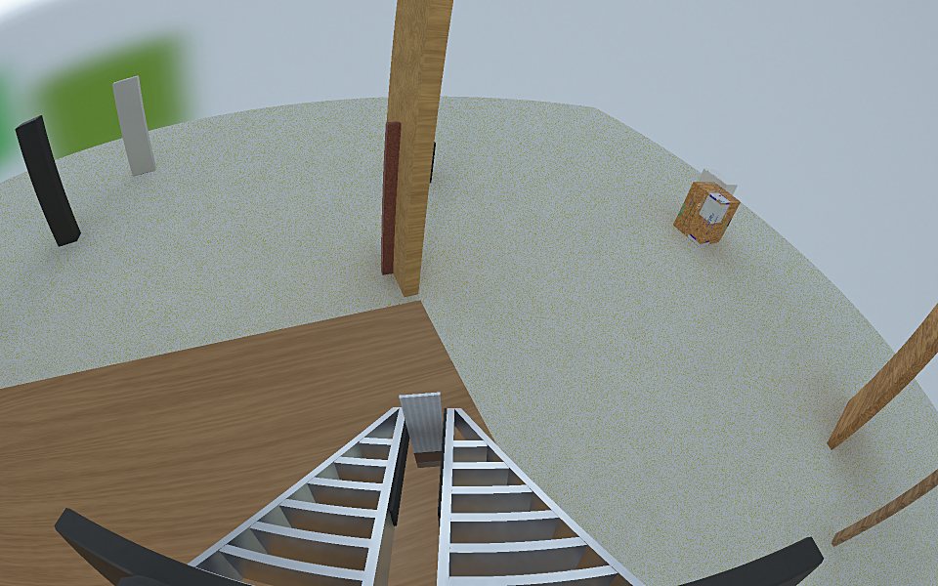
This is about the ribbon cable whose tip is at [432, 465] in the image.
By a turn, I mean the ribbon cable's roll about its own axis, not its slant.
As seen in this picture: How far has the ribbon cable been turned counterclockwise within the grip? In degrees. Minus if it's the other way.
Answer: 7
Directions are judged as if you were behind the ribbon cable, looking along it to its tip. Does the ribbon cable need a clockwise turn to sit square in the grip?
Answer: yes
